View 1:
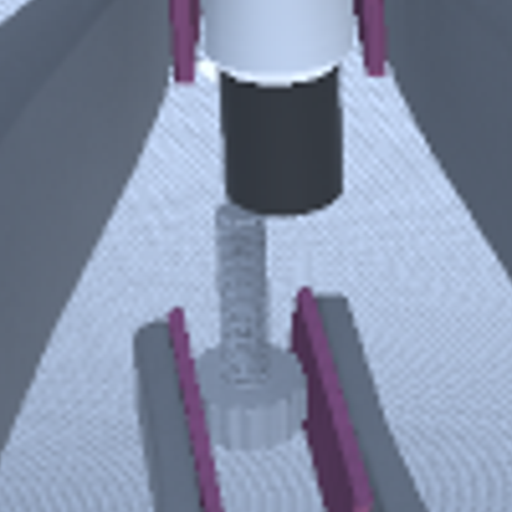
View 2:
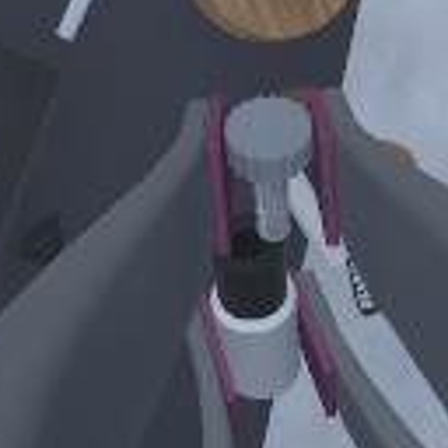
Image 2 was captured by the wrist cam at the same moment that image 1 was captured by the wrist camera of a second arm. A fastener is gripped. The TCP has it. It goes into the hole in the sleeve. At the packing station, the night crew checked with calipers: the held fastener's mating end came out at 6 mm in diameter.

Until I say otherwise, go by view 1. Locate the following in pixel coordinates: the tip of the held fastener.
(240, 209)

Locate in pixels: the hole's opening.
(284, 189)

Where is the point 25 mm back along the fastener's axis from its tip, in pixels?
(246, 400)

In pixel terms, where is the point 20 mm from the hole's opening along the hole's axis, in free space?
(290, 339)

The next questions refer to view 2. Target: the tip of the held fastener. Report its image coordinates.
(273, 229)

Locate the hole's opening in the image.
(245, 239)

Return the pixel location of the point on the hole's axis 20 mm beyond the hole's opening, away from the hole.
(236, 165)

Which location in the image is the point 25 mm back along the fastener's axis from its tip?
(268, 135)

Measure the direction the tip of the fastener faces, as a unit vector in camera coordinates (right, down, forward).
[0.07, 0.69, 0.72]

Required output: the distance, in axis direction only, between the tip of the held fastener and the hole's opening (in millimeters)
2.0 mm

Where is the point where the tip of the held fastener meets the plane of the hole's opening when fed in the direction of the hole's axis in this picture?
(274, 235)

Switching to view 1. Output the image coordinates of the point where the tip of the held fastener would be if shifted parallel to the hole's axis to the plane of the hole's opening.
(239, 193)

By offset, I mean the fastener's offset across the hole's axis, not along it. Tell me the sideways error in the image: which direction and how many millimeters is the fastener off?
Left, 5.2 mm

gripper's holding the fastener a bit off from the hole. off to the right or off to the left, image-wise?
to the left

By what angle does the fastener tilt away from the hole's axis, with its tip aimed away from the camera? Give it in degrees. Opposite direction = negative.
2
